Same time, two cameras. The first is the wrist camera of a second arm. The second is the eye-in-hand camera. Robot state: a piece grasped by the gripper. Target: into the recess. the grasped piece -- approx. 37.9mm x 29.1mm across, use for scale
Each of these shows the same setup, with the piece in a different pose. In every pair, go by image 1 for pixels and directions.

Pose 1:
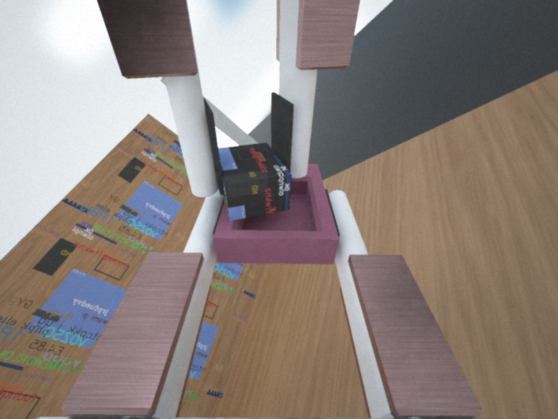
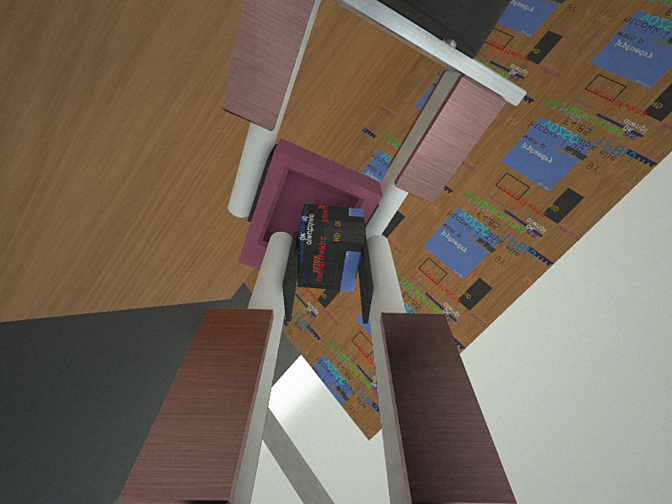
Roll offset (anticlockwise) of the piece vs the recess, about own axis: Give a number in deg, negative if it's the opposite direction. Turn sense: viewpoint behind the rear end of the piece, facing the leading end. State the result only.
18.7

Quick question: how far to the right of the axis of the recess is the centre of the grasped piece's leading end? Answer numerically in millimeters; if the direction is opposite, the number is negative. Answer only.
-13.6

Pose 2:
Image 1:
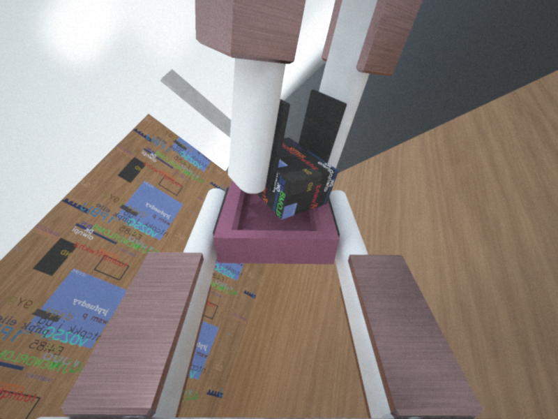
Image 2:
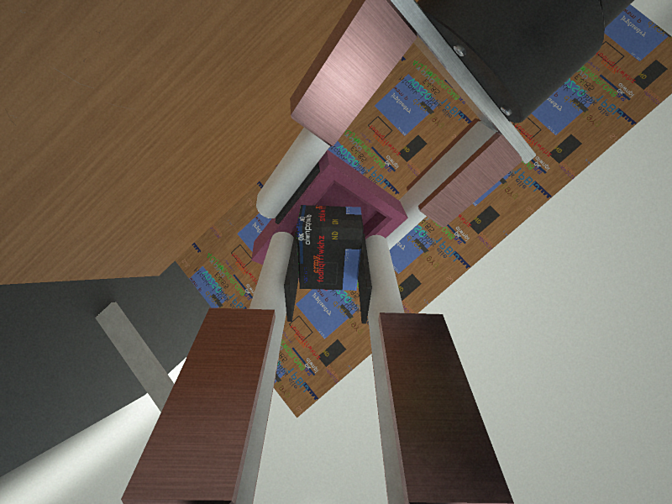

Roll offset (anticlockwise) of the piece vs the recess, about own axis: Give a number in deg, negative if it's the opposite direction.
36.1

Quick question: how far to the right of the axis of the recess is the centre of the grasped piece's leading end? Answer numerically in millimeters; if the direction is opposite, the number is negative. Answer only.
2.4

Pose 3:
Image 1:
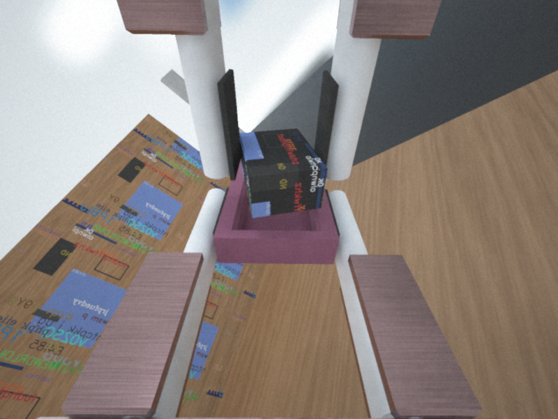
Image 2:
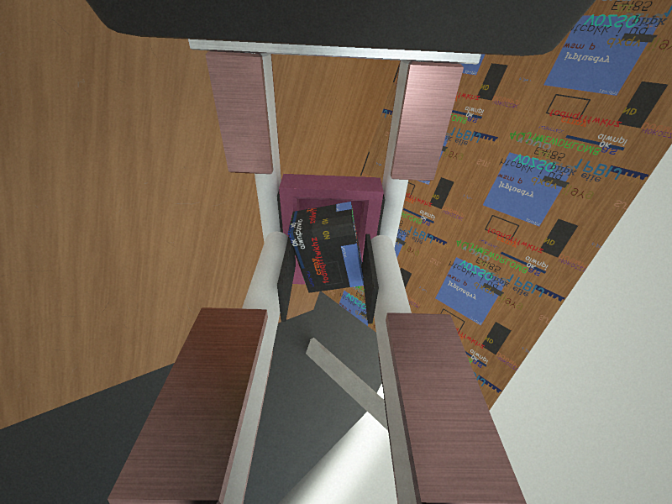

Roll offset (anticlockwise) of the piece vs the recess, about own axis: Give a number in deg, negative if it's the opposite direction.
13.3

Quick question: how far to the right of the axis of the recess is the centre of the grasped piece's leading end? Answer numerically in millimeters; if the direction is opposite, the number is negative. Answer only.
-0.1

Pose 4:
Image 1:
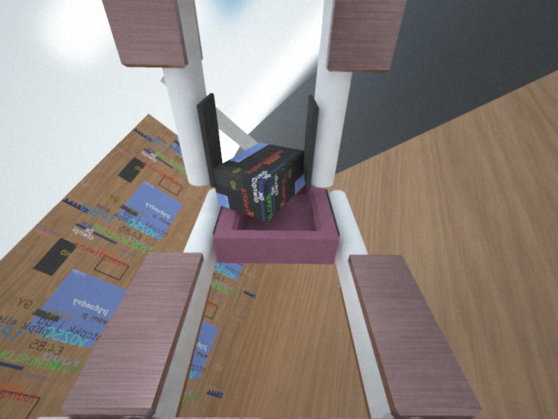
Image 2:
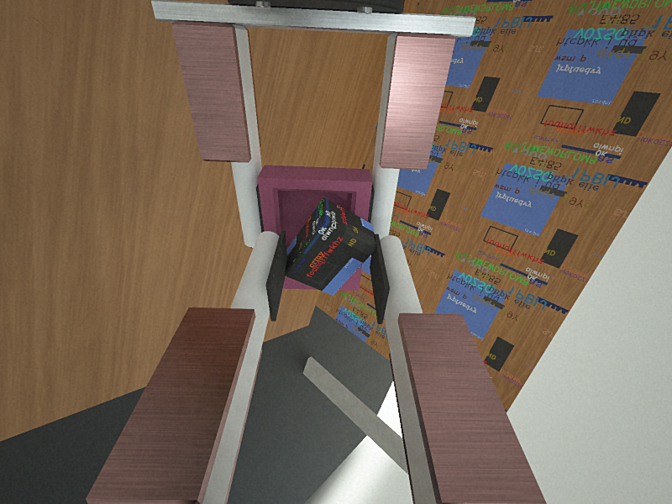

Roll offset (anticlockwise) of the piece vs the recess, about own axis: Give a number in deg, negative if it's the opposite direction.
-31.4

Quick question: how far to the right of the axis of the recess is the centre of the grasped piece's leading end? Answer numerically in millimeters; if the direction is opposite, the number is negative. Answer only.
-6.9
